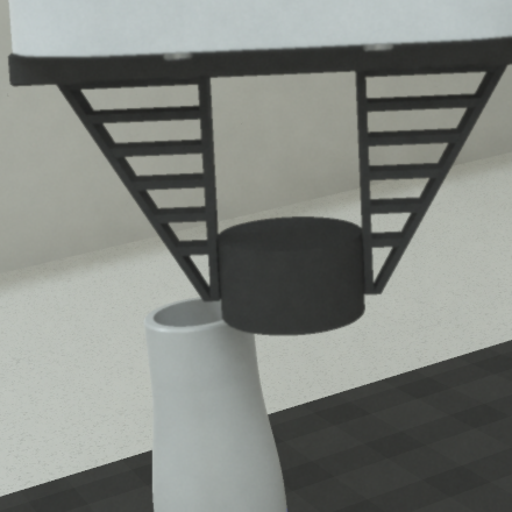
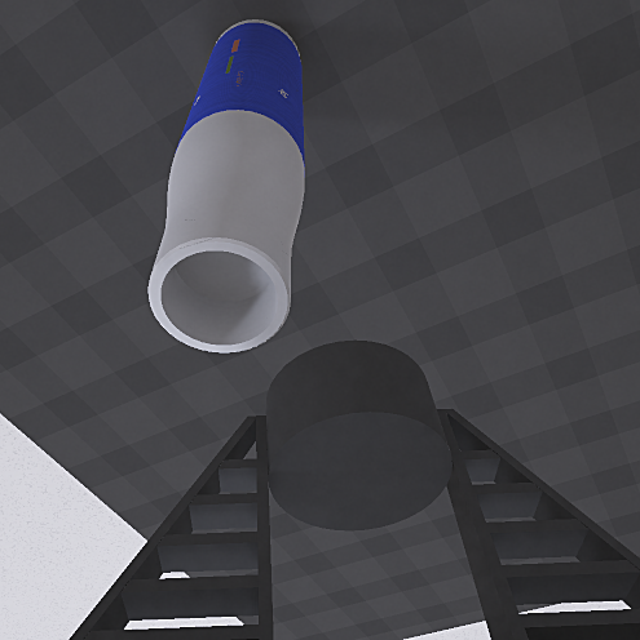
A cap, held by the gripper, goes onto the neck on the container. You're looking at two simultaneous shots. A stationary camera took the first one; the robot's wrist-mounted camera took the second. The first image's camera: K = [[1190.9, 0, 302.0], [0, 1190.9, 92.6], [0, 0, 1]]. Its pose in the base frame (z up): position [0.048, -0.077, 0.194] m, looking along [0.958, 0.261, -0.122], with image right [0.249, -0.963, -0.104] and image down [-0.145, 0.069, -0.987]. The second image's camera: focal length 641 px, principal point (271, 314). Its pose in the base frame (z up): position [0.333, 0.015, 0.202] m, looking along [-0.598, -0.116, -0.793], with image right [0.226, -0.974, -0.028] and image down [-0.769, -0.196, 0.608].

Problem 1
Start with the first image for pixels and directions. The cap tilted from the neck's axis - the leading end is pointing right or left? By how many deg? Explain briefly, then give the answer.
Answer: Leading end at (293, 313)
10 mm back along its center line: (291, 262)
If it were straight, that would be at (288, 262)
The difference has a component of 3.1 px right
At about 5.25 px/mm, that's 3.1 / 5.25 = 0.6 mm
Its back end leans asin(0.6 / 10) = 3° that way, so its leading end points left
So: Left, 3°
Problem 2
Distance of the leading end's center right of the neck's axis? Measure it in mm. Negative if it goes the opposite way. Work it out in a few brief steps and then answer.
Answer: Leading end at (293, 313), neck at (197, 312)
Gap along the axis ≈ 3.6 mm
Pushed straight on, it lands at (295, 331)
Its miss has a component of 95.2 px right
Scale that way ≈ 5.02 px/mm
Offset = 95.2 / 5.02 = 19.0 mm
So: 19.0
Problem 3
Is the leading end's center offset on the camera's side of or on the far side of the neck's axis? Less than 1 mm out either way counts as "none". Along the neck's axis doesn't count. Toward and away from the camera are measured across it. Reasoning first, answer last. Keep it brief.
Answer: The first image: leading end at (293, 313), neck at (197, 312)
The second image: leading end at (346, 401), neck at (219, 300)
Let g be the gap along the axis, d the offset away from the first image's camera, and s the offset to the right in the first image
s ≈ 18.9 mm
In the first image it looks -2.7 mm out along the axis: 0.96 g + 0.29 d - 0.01 s = -2.7
In the second image it looks 13.5 mm out along the axis: 0.6 g - 0.77 d - 0.22 s = 13.5
Solving: g = 3.5 mm, d = -20.2 mm
So: Camera's side
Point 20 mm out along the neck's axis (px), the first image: (186, 218)
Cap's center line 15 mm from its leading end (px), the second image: (359, 472)
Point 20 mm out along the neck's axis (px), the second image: (205, 389)
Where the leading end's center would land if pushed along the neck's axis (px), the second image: (345, 387)
